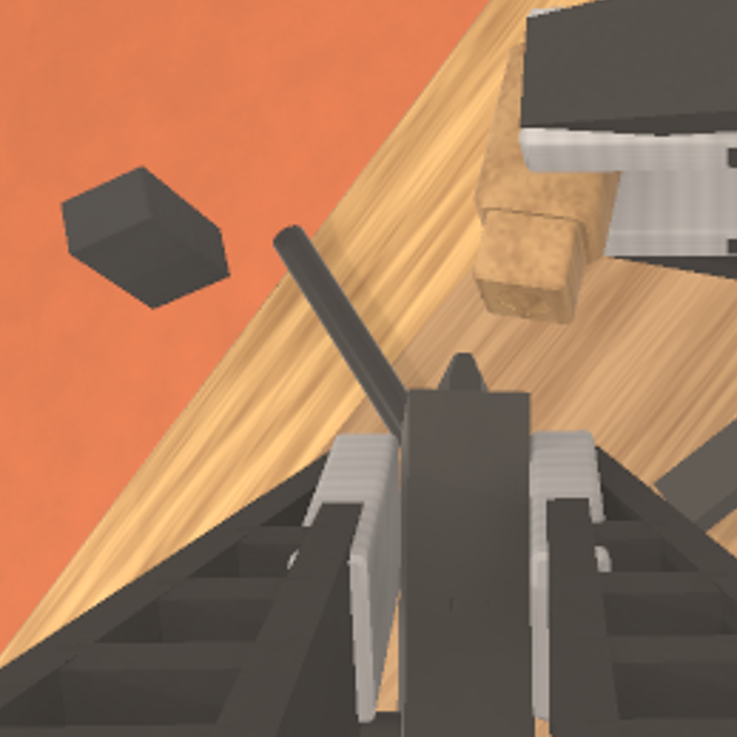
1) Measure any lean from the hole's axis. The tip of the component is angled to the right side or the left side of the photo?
It is angled to the left side.
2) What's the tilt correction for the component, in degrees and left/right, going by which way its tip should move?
13° right
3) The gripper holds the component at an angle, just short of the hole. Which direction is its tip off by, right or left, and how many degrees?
Left, 13 degrees
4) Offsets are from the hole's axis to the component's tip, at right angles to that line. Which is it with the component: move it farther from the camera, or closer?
Move it closer to the camera, 5.0 mm.
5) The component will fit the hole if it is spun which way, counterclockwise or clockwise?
counterclockwise
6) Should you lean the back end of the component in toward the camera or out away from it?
away
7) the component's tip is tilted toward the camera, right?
no
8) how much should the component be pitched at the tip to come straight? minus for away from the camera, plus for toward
+2°
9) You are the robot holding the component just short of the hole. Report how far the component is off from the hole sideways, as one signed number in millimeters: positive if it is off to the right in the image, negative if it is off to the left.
-4.2 mm
